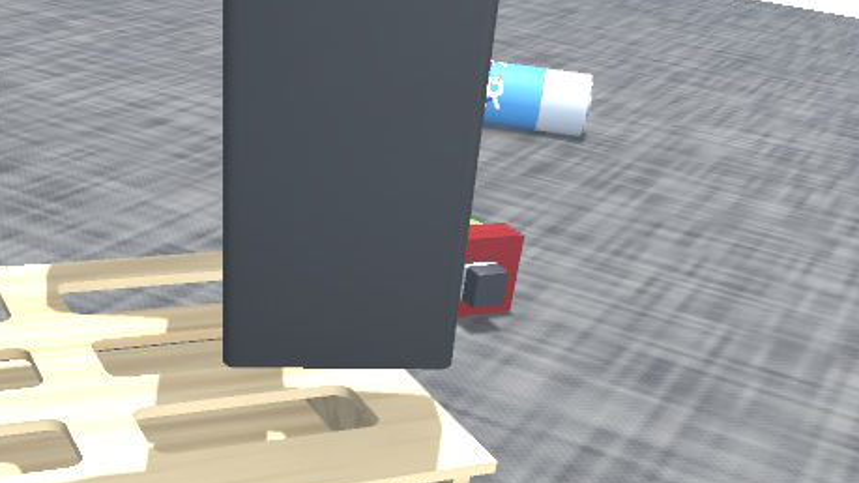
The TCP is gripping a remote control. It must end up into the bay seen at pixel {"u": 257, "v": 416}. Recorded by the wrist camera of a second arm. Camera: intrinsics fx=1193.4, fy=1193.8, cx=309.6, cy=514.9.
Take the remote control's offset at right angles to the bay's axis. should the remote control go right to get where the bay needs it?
no
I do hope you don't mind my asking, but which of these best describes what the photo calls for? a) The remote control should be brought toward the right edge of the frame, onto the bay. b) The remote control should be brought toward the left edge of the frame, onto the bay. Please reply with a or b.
b
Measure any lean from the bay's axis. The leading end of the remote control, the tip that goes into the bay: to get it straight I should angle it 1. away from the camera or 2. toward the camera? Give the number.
2
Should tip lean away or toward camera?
toward
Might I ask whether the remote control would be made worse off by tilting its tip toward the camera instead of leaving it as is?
No
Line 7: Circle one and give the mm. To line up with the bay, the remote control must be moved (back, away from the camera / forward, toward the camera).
Forward, toward the camera, 8.1 mm
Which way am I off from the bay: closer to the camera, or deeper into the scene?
Deeper into the scene.
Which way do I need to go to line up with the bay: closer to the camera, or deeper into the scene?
Closer to the camera.
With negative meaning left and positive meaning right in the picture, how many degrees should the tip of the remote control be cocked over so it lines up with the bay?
-3°
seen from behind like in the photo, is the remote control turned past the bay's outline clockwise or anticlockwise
clockwise
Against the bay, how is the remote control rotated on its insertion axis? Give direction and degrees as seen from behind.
Clockwise 20°
